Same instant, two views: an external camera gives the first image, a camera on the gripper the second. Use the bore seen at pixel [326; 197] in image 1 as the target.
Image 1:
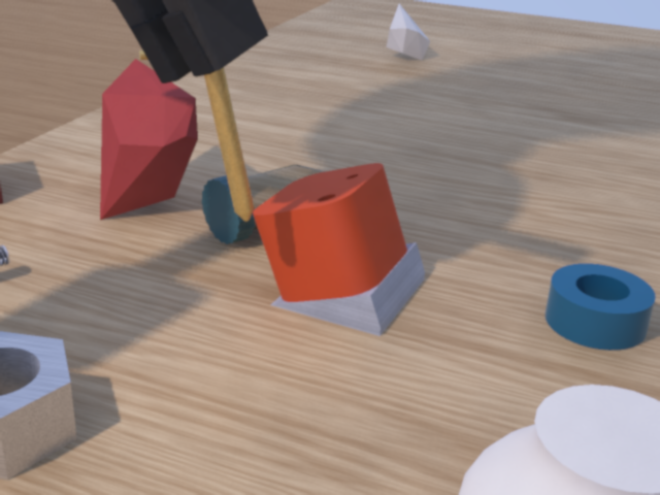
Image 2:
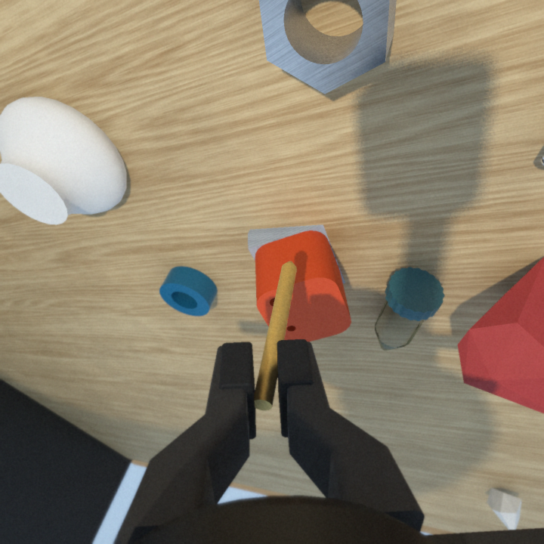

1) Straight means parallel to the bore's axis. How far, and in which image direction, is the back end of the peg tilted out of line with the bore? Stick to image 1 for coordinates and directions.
6° to the right

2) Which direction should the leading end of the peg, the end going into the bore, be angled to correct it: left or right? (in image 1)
right

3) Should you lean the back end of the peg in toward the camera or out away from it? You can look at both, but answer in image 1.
away

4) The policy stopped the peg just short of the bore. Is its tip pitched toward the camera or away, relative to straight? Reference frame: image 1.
Its tip is pitched away from the camera.

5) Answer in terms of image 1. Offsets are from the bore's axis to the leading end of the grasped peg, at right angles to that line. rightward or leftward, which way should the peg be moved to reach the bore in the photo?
rightward

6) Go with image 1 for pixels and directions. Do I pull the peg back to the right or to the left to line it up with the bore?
right

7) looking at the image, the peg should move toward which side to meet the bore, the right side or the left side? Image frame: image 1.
the right side

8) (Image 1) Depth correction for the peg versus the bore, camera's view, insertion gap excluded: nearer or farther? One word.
farther

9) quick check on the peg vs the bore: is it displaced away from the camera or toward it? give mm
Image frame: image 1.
toward the camera, 13.3 mm
